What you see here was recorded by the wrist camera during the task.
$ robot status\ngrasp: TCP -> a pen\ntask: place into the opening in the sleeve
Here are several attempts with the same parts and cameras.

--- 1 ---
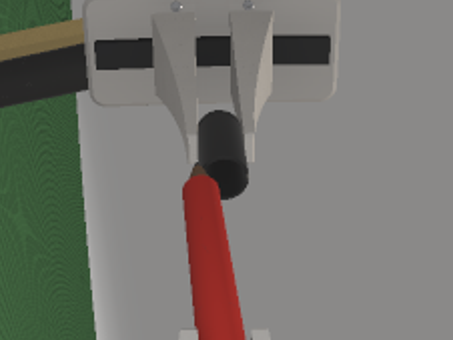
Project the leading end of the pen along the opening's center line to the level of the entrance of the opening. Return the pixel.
(196, 163)

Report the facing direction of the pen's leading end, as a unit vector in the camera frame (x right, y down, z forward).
[-0.09, -0.53, 0.84]

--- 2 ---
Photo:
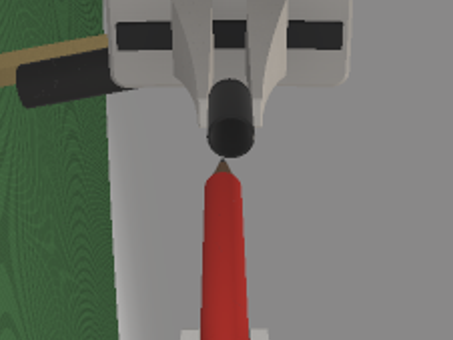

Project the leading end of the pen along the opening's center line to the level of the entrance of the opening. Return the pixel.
(222, 138)

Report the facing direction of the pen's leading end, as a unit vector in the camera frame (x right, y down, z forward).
[0.00, -0.54, 0.84]

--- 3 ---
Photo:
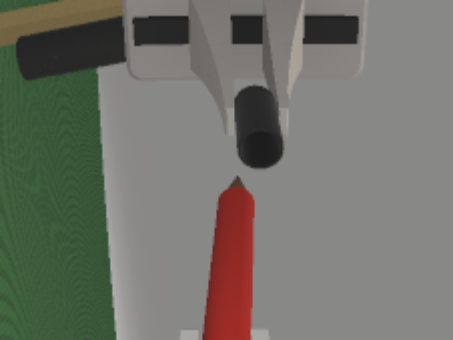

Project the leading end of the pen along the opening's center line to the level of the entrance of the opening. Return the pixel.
(235, 148)

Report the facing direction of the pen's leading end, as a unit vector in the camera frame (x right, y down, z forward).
[0.05, -0.48, 0.88]

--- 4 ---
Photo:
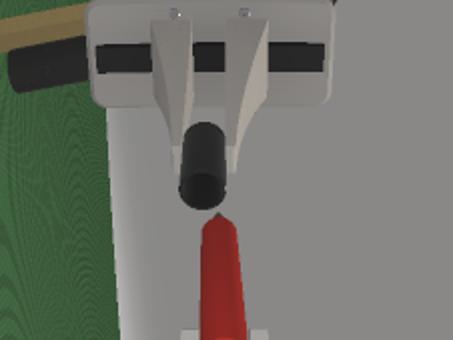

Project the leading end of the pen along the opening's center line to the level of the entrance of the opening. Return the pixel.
(218, 195)

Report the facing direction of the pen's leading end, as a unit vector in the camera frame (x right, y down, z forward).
[-0.02, -0.35, 0.94]
